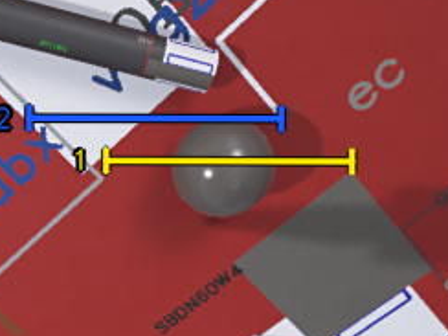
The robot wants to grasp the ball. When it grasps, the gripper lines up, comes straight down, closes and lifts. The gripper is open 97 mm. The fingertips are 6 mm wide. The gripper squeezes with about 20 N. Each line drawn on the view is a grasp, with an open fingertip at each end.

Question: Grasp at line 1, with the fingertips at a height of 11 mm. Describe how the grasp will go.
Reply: It's held firmly, and lifts cleanly.
